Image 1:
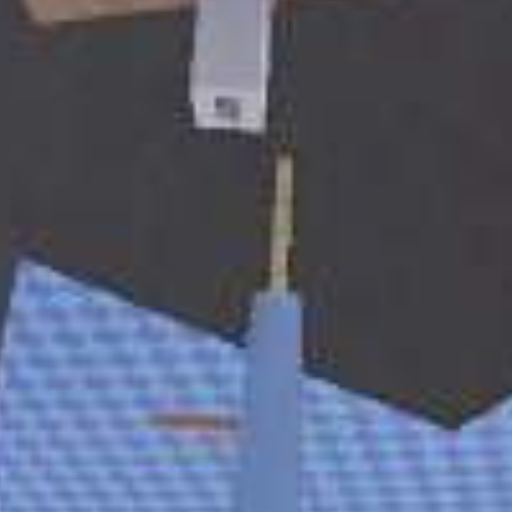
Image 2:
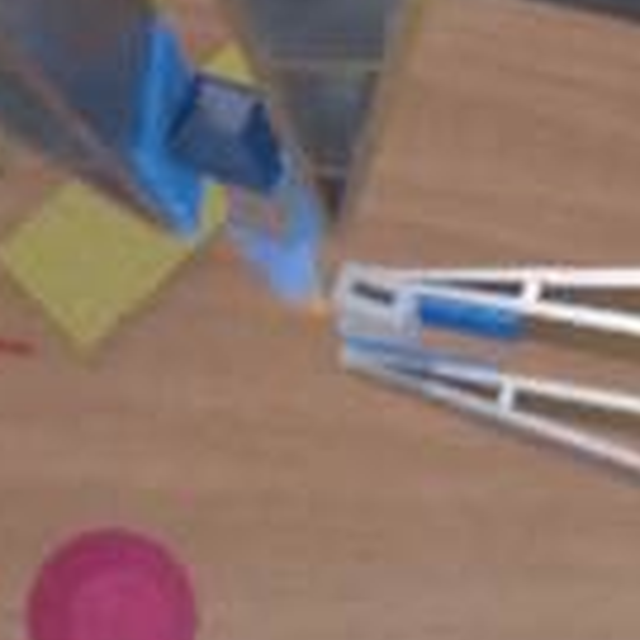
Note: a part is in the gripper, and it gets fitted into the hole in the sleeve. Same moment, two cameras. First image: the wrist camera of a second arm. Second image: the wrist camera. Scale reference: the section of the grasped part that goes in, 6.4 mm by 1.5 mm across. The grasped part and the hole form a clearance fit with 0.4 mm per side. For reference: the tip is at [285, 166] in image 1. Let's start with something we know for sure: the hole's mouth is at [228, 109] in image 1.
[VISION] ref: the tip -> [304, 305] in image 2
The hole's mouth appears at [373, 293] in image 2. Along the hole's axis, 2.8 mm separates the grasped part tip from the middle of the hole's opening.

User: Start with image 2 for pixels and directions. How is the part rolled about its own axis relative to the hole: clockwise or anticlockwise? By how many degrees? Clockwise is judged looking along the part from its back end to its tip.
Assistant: 0°
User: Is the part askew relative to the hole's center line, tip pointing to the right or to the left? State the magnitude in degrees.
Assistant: 0°
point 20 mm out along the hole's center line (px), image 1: [213, 309]
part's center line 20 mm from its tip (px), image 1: [273, 358]
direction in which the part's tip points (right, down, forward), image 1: [0.03, -0.96, 0.28]
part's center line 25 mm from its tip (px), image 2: [285, 259]
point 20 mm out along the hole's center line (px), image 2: [365, 257]
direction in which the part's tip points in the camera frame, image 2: [-0.03, 0.13, 0.99]
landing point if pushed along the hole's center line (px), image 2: [306, 309]
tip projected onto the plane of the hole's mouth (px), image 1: [287, 141]
